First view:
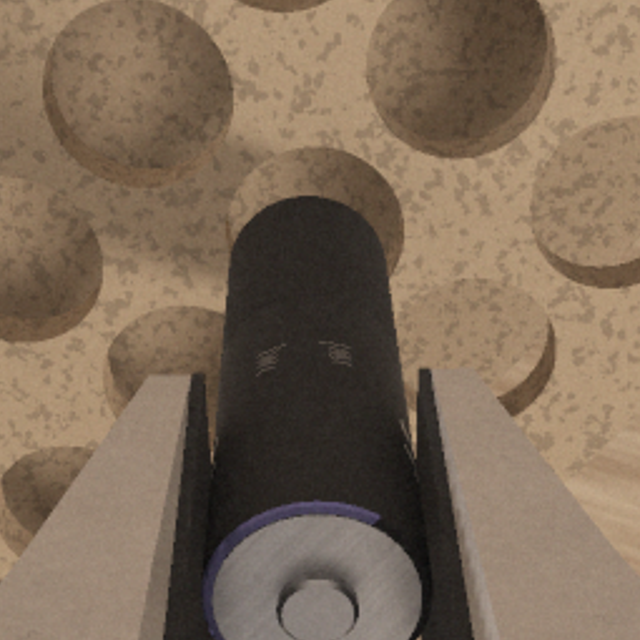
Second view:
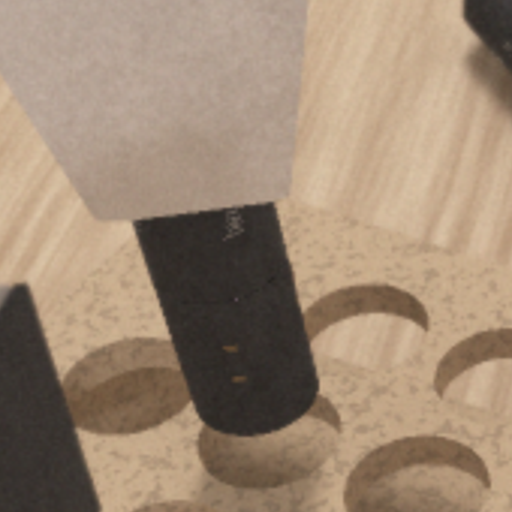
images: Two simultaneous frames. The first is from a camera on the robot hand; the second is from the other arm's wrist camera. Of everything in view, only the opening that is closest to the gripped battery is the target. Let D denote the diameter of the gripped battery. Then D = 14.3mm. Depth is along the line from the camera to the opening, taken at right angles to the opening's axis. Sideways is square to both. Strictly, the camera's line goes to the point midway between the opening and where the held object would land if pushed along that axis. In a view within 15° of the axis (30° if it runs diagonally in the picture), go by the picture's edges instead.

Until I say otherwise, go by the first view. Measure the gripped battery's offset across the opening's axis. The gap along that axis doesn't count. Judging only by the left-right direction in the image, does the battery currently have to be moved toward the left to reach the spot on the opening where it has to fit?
No
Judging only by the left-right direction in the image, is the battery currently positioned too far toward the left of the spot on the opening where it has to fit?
Yes
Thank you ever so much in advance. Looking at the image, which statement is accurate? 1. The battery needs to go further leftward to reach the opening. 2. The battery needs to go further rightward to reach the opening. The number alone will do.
2
